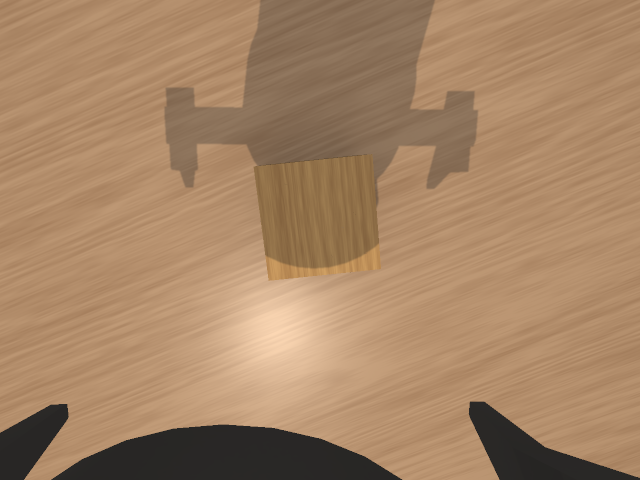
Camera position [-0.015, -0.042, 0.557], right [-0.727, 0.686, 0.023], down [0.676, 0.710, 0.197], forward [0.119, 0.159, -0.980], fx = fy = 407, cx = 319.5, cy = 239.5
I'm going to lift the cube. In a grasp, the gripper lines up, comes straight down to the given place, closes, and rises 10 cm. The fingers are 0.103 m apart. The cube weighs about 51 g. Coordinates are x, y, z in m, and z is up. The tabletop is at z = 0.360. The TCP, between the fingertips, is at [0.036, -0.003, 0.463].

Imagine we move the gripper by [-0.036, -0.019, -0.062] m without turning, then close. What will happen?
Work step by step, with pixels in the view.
Open fingertips: [185, 223] and [449, 224]
Their height above the table: 0.040 m
Way in: clear.
The fingers overlap it by 0.004 m from their tips.
Width at the pads: 0.044 m
Once gripped, the pads press on it about 5° from head-on.
Weight: about 51 g
Center of mass: [318, 211], 0.002 m horizontally from the middle of where it's gripped
The pads can hold that.
Answer: It's held firmly, and lifts cleanly.

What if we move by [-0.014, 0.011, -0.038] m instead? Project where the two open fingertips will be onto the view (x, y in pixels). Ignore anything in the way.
[184, 338] and [478, 337]

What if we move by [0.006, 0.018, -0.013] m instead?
[130, 434] and [476, 431]
